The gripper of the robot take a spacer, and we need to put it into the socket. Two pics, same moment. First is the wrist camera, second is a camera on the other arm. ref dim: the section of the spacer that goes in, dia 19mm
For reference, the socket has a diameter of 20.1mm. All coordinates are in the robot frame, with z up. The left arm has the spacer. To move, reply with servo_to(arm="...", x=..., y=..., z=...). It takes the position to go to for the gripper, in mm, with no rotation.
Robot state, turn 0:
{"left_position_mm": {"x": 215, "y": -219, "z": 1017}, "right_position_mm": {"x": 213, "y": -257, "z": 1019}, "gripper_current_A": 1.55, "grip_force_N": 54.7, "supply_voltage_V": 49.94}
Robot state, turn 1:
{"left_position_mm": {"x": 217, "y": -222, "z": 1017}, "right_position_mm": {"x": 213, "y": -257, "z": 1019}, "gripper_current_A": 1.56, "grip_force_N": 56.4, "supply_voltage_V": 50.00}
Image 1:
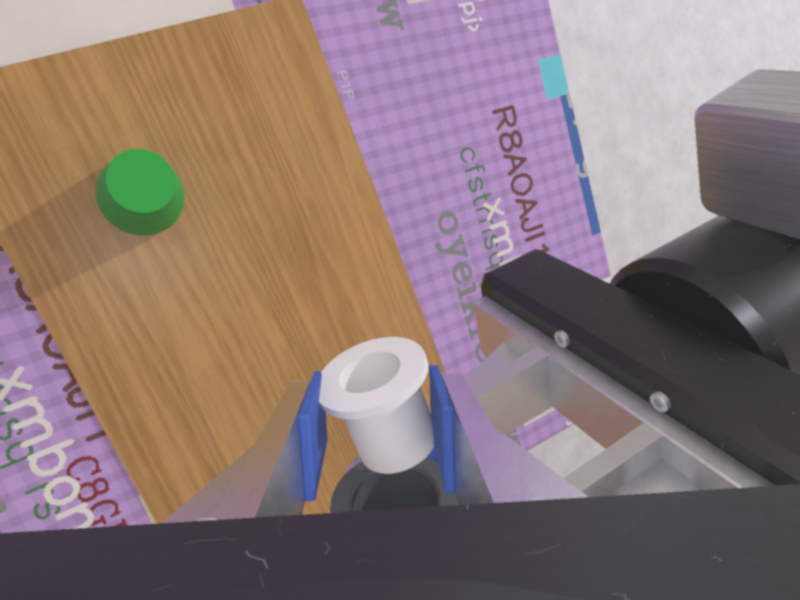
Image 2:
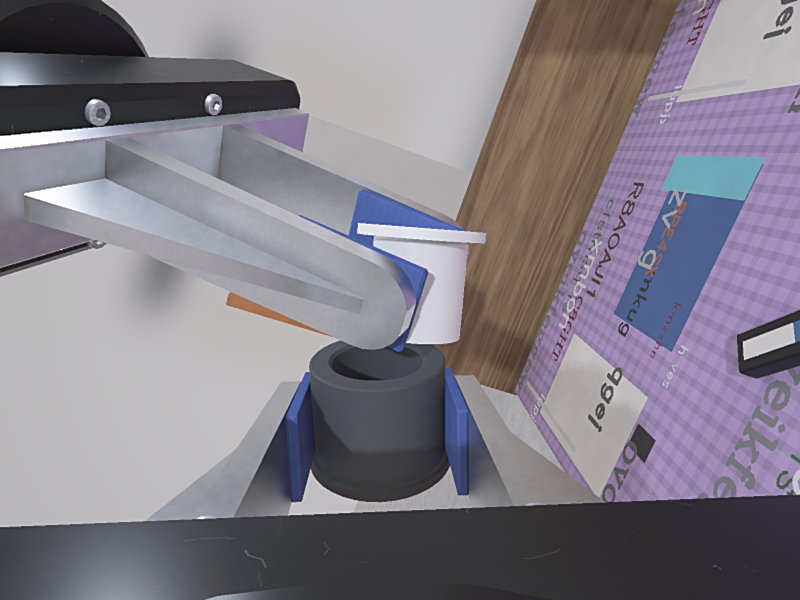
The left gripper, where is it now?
{"x": 217, "y": -222, "z": 1017}
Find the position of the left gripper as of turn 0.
{"x": 215, "y": -219, "z": 1017}
